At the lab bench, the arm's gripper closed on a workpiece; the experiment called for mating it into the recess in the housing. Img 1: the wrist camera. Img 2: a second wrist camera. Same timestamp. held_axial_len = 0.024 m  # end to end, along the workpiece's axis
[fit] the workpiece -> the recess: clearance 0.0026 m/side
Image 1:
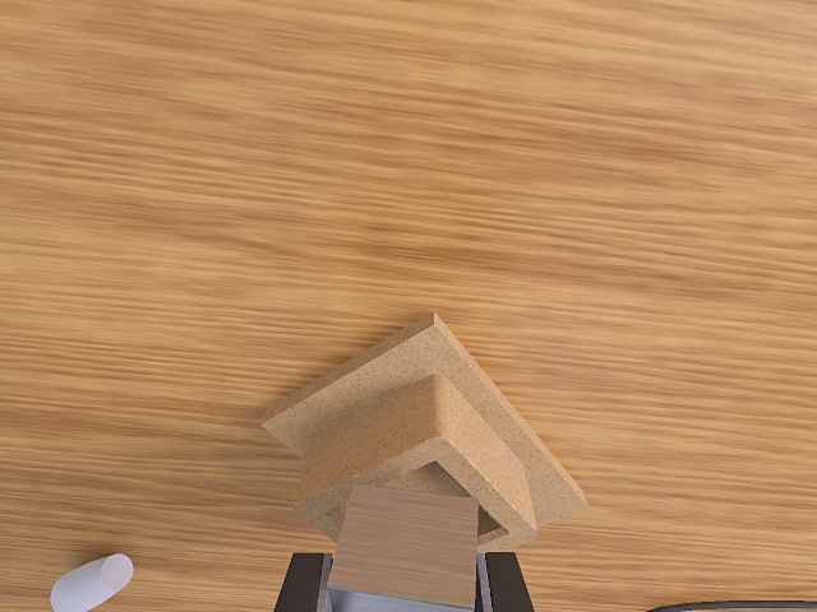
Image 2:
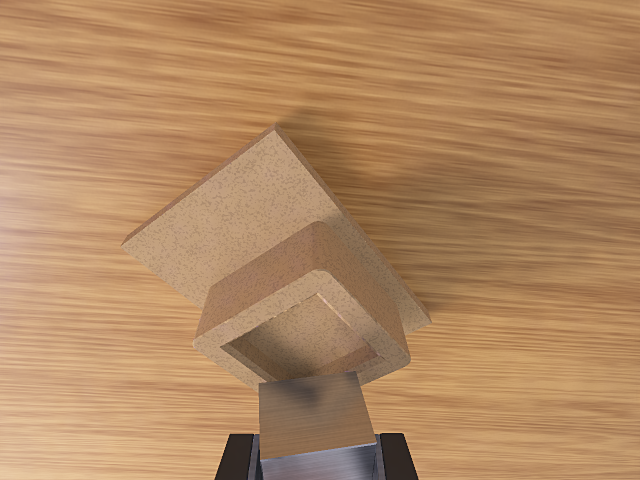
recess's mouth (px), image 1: (418, 523)
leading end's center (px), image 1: (414, 523)
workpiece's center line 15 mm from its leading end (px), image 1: (406, 585)
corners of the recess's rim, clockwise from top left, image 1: (332, 513), (433, 466), (502, 532), (404, 570)
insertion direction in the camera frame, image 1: [0.02, -0.53, 0.85]
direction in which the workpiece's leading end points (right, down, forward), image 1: [0.14, -0.60, 0.78]
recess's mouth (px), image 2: (304, 354)
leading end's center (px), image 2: (308, 408)
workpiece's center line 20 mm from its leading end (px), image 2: (317, 470)
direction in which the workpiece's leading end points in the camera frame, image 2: [-0.15, -0.49, 0.86]
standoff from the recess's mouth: 10 mm
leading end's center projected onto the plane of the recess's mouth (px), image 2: (308, 381)
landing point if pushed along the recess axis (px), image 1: (415, 490)
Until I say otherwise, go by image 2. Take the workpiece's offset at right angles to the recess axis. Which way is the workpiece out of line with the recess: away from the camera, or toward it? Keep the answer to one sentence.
It is out of line away from the camera.
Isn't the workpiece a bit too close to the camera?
No
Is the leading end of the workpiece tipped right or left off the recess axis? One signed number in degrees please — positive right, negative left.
-7.2
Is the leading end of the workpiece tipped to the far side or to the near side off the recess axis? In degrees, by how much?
far side, 5.5°
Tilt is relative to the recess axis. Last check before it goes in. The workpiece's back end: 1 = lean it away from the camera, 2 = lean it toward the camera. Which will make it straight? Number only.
1
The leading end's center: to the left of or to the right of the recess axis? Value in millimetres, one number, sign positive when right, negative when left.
1
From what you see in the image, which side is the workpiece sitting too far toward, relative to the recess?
The right
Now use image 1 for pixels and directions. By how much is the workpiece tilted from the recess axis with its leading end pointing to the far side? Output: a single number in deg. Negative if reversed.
-5.3
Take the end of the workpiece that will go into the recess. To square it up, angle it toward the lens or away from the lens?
Away from the lens
